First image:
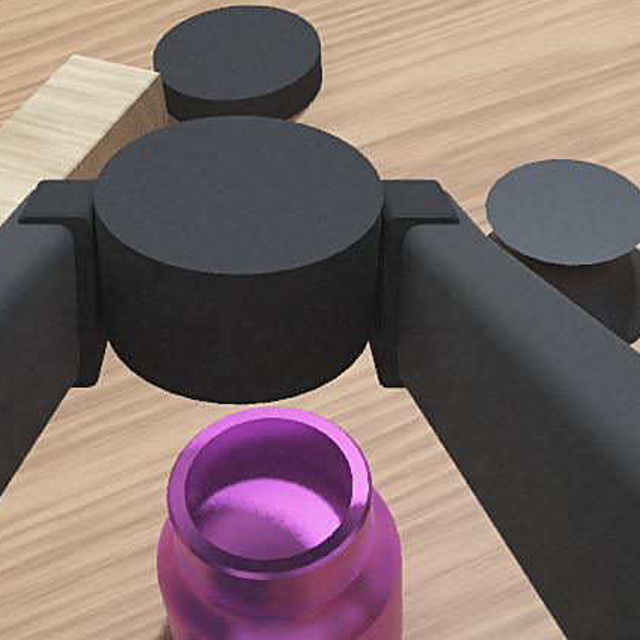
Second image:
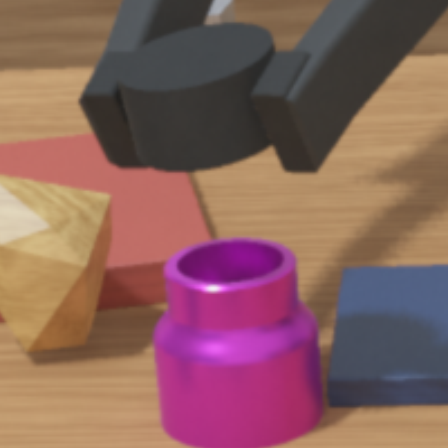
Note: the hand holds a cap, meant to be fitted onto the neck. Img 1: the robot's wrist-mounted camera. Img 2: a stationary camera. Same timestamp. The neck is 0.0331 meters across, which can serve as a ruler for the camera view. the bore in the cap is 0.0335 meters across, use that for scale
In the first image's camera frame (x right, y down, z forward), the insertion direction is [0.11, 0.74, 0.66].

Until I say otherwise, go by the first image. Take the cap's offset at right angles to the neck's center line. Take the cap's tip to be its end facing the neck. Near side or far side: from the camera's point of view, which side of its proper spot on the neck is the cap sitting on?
Far side
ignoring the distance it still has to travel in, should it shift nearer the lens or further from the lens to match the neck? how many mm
nearer the lens, 5.2 mm
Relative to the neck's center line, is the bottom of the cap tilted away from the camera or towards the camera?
Towards
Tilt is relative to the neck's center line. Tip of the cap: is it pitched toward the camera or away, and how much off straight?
Toward, 7°
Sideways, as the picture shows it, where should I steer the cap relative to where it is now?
Further right
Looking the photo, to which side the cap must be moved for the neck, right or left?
Right
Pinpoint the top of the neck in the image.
(268, 484)
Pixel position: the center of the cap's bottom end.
(238, 312)
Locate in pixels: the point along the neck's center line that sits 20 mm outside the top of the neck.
(257, 405)
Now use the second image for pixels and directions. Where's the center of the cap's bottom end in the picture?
(214, 137)
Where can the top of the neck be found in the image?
(230, 261)
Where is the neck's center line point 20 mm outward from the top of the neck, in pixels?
(224, 186)
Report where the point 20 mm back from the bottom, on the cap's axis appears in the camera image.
(195, 62)
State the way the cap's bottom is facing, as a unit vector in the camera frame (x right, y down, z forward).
[0.24, 0.85, 0.46]
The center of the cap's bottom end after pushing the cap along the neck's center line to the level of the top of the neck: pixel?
(224, 269)
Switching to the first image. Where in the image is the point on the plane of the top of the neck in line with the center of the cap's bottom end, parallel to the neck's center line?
(259, 459)
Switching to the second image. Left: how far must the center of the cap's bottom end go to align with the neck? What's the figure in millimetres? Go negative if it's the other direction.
-1.5
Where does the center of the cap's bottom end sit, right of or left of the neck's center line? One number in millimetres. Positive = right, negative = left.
-1.5
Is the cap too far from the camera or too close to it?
Too close to the camera, by 5.0 mm.
